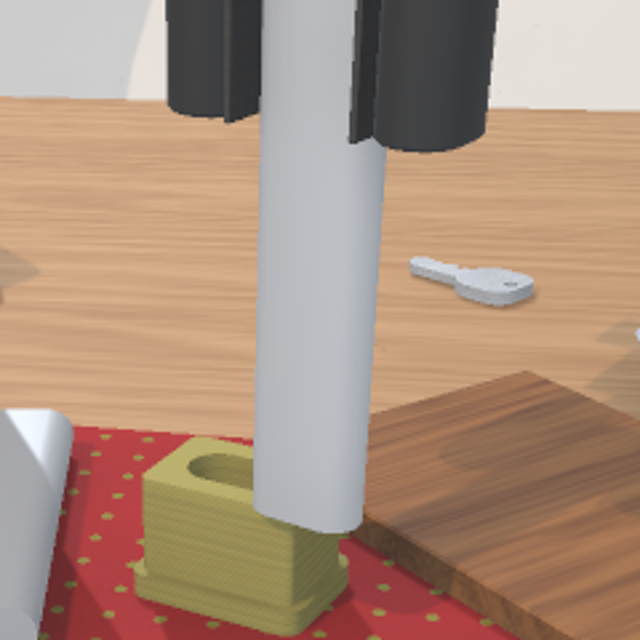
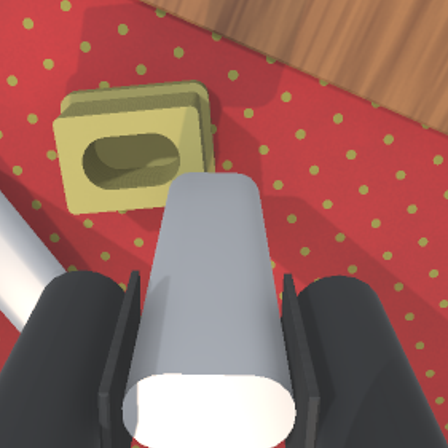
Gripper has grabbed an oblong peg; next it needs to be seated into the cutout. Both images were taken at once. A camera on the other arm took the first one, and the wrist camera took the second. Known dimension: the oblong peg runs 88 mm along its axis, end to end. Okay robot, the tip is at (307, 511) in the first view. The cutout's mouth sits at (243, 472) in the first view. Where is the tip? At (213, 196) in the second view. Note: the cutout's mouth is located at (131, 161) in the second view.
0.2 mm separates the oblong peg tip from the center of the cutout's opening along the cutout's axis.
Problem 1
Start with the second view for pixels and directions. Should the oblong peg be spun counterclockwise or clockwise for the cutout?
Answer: Counterclockwise

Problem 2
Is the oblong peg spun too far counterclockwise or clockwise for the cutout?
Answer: Clockwise

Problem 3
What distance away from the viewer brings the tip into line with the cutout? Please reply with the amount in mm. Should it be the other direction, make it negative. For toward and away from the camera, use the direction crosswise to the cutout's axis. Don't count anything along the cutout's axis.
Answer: -3.6

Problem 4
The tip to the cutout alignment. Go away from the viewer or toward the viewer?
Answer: toward
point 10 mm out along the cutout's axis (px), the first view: (243, 420)
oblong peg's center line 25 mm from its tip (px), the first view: (312, 374)
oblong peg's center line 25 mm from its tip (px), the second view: (212, 233)
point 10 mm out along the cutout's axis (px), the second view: (126, 173)
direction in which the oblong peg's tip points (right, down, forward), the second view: [0.00, -0.41, 0.91]
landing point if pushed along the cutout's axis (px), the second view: (213, 195)
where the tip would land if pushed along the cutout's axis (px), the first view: (306, 512)
